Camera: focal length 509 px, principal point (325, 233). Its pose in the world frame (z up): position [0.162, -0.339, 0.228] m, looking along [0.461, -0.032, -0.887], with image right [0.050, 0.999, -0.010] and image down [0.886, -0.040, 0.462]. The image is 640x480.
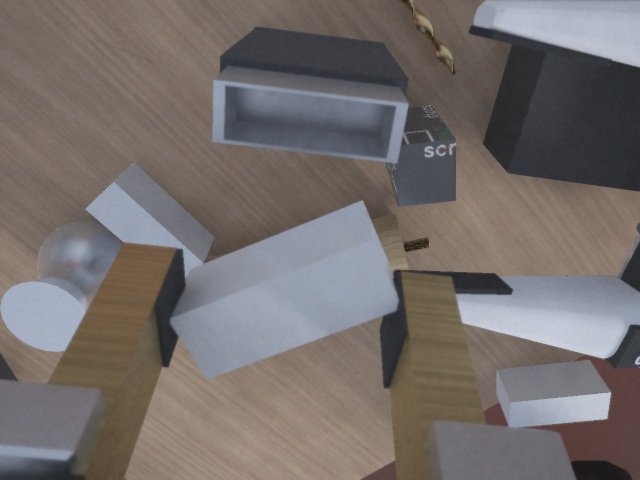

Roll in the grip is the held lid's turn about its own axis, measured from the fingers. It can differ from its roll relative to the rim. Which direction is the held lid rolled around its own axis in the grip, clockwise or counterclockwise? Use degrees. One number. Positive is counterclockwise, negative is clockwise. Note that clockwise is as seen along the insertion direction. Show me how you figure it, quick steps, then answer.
Across its leading end, its midline runs from (207, 295) to (375, 230)
Square in the fingers, that would run from (196, 255) to (380, 272)
So it's rolled about 30° counterclockwise
=> 30

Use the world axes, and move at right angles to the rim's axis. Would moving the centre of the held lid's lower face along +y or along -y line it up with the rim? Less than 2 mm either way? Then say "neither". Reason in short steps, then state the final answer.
Move right ≈ -0.2 mm, along [0.20, 0.98, 0.00]
Move farther from the camera ≈ -40.5 mm, along [0.98, -0.20, 0.00]
y: -0.2 × 0.98 + -40.5 × -0.2 = 7.9 mm
=> +y

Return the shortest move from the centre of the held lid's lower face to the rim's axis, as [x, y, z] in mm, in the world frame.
[-39.7, 8.0, 0.0]

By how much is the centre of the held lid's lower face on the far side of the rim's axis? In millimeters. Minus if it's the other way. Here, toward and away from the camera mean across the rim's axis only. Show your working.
Leading end at (289, 263), rim at (308, 123)
Gap along the axis ≈ 3.1 mm
Pushed straight on, it lands at (290, 258)
Its miss has a component of 135.9 px farther from the camera
Scale that way ≈ 3.36 px/mm
Offset = 135.9 / 3.36 = 40.4 mm
=> 40.4

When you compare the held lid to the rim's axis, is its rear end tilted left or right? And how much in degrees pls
1 degree right

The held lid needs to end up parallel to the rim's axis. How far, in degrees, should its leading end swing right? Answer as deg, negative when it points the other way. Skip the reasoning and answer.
1

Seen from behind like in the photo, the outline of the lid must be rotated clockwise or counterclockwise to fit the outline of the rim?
clockwise

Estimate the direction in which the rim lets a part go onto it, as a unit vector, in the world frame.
[0.00, 0.00, -1.00]

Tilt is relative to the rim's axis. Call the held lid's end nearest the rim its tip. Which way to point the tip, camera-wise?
Toward the camera.

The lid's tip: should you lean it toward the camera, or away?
toward

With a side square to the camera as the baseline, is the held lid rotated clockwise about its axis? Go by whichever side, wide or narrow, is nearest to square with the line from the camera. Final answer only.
No

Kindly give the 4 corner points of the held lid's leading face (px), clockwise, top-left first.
(190, 268), (362, 199), (387, 259), (223, 321)

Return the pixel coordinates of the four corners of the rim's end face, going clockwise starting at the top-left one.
(213, 79), (408, 103), (397, 163), (212, 141)

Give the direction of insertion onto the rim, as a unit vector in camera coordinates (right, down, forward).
[0.01, -0.46, 0.89]
